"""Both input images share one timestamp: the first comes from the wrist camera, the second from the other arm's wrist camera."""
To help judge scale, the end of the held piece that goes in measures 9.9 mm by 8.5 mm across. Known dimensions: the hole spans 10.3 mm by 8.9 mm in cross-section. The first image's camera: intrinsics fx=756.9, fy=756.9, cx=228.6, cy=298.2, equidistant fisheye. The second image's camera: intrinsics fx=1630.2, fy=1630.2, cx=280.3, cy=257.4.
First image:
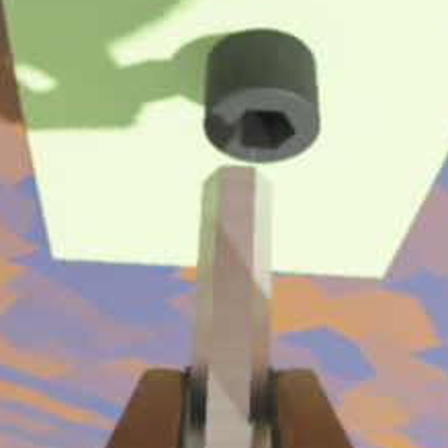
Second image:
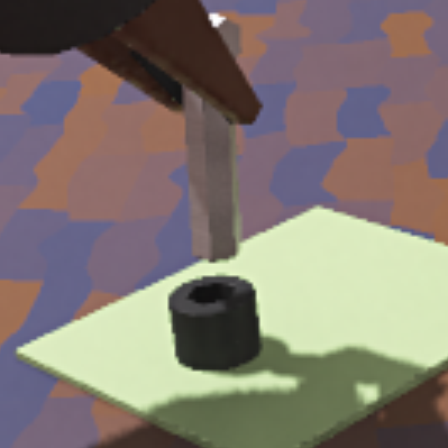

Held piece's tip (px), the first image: [237, 179]
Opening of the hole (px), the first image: [262, 130]
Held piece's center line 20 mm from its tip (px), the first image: [232, 313]
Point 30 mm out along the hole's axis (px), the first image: [263, 314]
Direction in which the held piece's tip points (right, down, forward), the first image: [0.04, -0.92, 0.38]
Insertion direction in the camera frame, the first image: [0.02, -0.89, 0.46]
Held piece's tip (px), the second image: [217, 254]
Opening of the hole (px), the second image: [211, 293]
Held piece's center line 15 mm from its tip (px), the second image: [213, 181]
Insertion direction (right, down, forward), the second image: [0.10, 0.91, 0.41]
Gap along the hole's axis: 9.3 mm
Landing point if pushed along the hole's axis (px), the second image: [223, 297]
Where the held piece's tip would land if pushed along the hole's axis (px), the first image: [238, 128]
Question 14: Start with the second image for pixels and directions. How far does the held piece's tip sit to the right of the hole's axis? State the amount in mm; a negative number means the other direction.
2.2
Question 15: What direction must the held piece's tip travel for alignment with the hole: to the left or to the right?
Left
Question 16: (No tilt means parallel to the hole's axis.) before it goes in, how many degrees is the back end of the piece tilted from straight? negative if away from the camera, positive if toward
-2°
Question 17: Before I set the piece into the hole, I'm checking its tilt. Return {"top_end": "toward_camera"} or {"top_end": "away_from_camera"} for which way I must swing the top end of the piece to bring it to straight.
{"top_end": "toward_camera"}
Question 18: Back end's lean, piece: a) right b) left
a
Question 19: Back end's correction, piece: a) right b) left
b
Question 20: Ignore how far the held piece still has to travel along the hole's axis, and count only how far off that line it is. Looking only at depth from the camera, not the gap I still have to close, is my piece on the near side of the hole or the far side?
It's on the near side.
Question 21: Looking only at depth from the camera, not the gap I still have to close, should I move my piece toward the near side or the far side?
Toward the far side.
